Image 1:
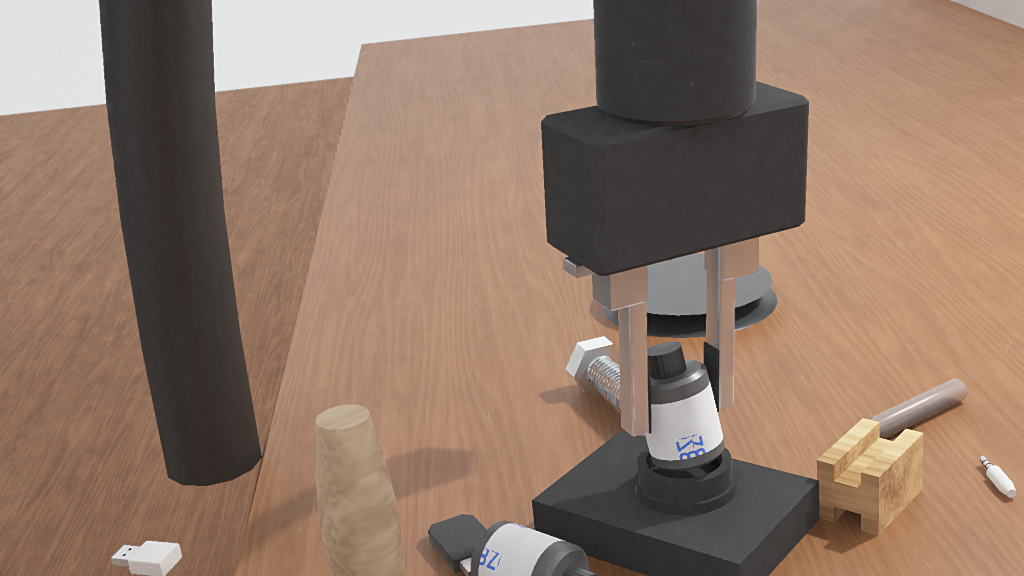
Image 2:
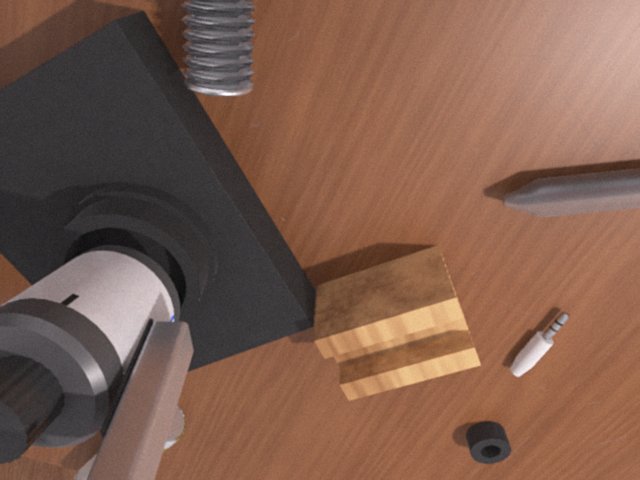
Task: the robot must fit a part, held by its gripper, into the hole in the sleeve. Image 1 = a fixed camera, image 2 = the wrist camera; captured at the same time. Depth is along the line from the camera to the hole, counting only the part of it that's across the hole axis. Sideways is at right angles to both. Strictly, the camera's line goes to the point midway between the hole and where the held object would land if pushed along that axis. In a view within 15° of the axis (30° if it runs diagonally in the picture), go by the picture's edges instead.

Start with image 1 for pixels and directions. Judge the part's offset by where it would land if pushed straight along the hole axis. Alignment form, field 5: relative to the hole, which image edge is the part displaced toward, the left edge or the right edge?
Right edge
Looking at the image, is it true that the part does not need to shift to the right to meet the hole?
Yes
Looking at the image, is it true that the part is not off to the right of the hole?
No
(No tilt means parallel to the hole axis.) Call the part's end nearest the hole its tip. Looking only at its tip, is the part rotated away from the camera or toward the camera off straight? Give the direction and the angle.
Toward the camera, 6°
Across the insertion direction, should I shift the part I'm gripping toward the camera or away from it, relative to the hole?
I should shift it away from the camera.
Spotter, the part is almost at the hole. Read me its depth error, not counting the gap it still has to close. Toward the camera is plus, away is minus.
+3.2 mm
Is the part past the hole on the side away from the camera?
No
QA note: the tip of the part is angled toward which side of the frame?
Right
